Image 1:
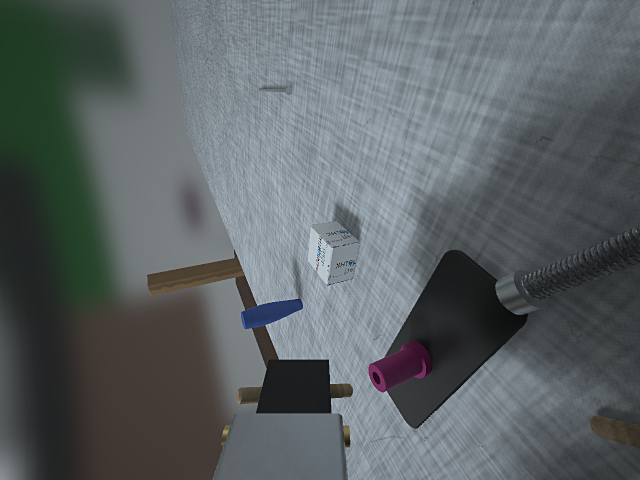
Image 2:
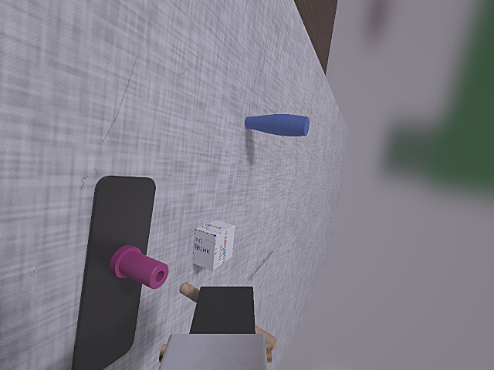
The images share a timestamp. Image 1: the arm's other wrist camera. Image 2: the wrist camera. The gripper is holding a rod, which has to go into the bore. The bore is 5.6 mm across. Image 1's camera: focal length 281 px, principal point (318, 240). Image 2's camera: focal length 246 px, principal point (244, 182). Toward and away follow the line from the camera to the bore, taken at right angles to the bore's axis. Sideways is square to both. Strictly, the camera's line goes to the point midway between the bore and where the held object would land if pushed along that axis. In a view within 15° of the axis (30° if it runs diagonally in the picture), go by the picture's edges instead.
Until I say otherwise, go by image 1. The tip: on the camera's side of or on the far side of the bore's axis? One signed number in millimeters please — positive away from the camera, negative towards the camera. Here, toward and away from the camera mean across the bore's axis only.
0.0

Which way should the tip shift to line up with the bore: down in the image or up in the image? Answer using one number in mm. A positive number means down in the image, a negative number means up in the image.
+0.1

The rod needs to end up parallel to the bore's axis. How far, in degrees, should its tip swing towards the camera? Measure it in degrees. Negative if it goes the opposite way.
+12.7

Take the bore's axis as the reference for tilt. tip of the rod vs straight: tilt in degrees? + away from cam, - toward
+12.7°

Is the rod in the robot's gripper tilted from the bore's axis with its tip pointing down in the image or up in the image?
Down
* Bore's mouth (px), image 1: (376, 378)
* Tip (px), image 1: (350, 390)
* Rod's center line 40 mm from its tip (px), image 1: (261, 394)
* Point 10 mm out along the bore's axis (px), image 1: (358, 386)
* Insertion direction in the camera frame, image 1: [0.88, -0.17, 0.44]
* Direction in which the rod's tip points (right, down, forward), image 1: [0.88, 0.19, 0.44]
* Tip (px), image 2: (181, 286)
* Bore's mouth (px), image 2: (159, 276)
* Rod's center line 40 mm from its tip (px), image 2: (256, 333)
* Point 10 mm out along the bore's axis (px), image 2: (175, 283)
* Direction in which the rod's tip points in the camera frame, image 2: [-0.88, -0.43, 0.20]
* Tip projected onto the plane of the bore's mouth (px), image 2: (159, 276)
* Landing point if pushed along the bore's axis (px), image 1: (376, 377)

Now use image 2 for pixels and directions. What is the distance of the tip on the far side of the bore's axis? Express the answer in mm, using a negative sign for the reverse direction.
+0.1
